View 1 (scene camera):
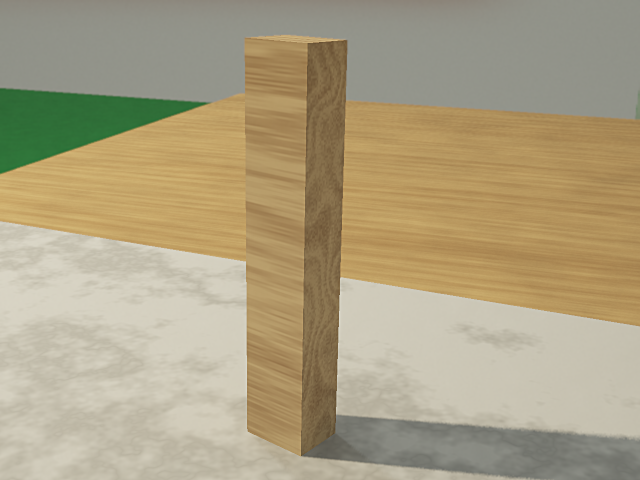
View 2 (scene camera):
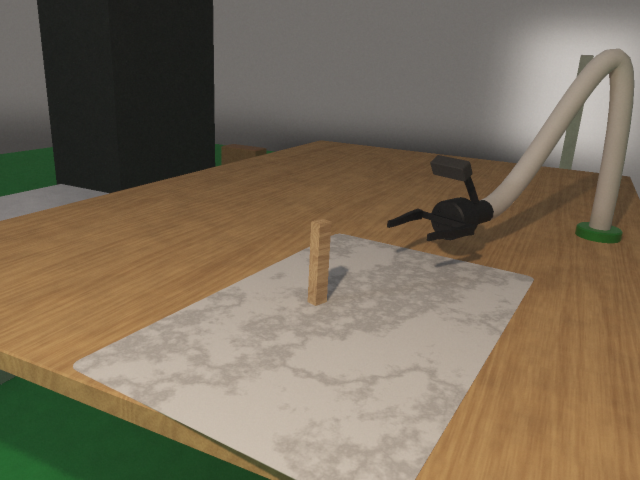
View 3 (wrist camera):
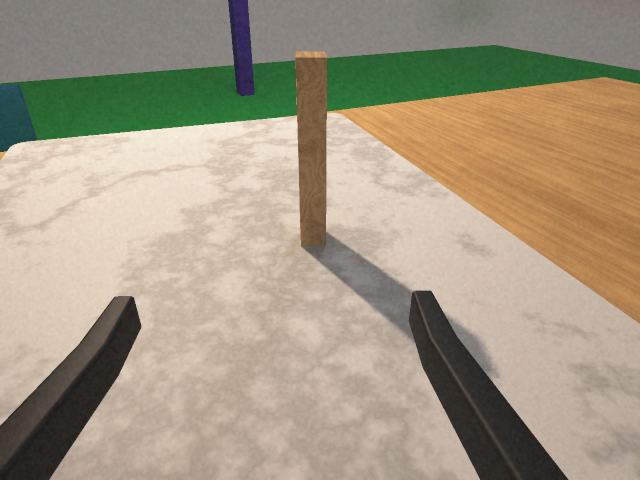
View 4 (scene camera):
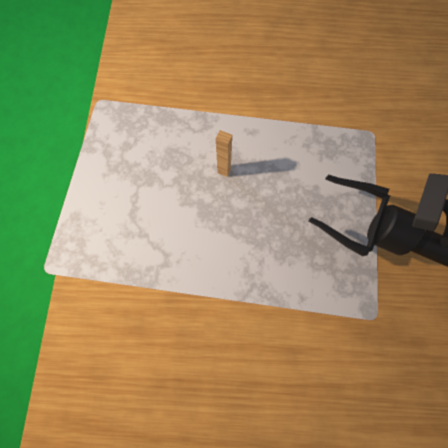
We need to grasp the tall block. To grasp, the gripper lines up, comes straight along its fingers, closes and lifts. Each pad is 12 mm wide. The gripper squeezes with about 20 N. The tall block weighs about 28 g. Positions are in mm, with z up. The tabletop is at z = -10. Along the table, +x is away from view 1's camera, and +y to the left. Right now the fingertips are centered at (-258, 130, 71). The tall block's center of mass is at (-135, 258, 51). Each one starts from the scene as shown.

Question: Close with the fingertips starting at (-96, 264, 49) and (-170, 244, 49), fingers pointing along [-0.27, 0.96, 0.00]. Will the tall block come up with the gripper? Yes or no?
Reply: No

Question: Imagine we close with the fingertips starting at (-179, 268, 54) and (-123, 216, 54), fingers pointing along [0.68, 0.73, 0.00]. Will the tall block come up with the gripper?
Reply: No.

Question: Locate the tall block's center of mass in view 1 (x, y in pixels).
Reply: (293, 250)

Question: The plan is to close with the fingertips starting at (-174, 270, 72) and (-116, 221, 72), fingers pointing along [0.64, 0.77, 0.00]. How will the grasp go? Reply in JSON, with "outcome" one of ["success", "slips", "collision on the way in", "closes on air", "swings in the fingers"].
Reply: {"outcome": "closes on air"}

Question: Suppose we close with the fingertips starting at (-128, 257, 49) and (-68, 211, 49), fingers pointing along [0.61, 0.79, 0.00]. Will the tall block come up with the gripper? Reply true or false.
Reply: false

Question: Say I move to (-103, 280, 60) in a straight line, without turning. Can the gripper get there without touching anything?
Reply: Yes

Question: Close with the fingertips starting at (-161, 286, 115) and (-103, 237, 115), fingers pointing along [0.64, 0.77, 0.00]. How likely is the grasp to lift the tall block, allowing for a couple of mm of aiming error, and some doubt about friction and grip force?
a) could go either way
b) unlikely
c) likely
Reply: a

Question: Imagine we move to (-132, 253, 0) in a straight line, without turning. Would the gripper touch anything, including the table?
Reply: Yes

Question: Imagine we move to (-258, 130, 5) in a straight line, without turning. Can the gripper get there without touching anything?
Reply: No.
